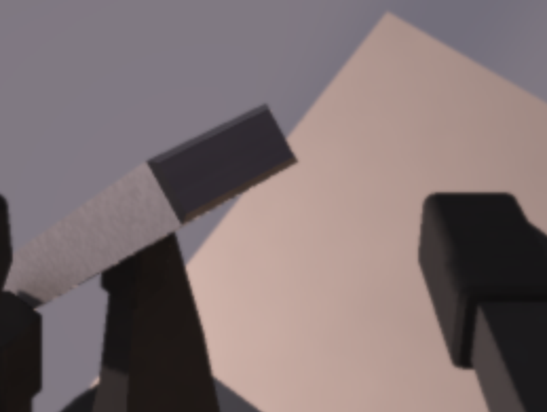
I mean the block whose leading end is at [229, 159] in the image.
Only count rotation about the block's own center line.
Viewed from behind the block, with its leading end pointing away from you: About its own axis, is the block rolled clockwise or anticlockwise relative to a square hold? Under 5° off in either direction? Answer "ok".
anticlockwise
